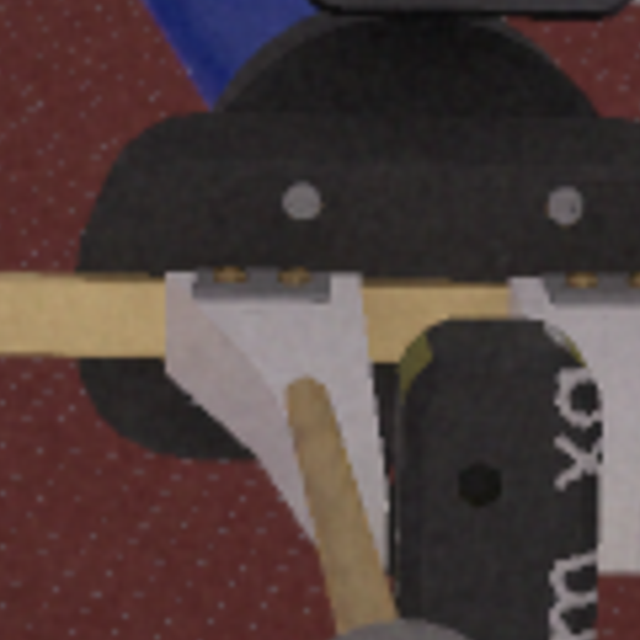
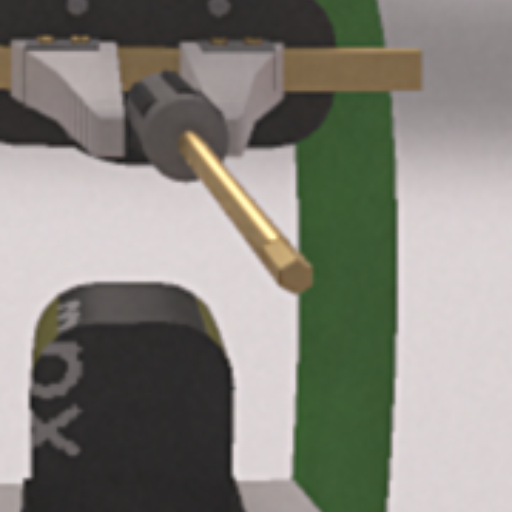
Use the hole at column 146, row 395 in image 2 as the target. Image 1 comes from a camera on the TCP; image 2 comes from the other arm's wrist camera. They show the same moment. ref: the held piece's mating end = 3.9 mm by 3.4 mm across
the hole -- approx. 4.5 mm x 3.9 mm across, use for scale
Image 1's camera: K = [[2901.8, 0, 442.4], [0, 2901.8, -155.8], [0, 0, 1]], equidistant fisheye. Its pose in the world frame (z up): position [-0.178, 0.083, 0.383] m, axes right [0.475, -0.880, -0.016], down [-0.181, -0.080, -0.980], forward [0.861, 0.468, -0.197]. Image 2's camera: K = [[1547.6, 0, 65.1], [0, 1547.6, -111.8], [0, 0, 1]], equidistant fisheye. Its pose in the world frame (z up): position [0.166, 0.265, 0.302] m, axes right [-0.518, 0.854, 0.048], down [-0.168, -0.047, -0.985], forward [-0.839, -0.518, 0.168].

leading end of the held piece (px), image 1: (305, 396)
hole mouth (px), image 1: (479, 484)
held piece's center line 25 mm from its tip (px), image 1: (324, 466)
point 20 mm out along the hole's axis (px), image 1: (496, 544)
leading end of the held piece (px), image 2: (295, 277)
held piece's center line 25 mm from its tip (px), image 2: (254, 226)
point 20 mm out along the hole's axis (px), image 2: (137, 338)
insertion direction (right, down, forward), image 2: [0.00, 0.00, -1.00]
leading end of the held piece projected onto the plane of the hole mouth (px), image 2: (308, 298)
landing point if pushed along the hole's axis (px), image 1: (304, 376)

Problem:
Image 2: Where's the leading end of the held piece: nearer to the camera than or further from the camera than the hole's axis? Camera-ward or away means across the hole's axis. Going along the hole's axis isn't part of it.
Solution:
nearer

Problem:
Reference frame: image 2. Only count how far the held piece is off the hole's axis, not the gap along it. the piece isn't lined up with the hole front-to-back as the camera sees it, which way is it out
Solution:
forward, toward the camera
